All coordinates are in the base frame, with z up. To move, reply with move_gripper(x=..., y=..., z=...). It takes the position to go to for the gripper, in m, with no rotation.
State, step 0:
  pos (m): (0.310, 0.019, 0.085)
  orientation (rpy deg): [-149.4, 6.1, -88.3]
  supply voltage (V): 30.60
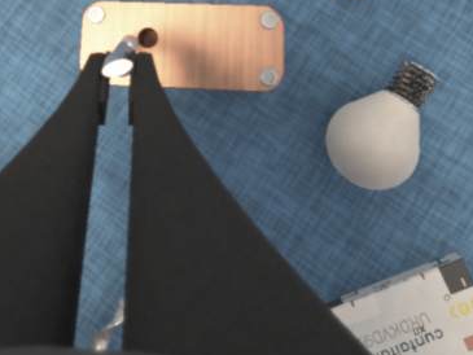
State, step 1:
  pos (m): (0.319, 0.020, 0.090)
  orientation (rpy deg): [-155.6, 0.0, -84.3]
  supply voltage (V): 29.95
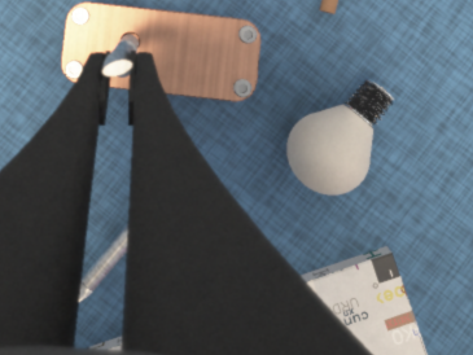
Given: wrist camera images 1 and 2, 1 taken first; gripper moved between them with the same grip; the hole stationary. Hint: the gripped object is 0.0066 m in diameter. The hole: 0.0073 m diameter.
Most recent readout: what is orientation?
[-155.6, 0.0, -84.3]

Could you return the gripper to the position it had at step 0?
move_gripper(x=0.310, y=0.019, z=0.085)
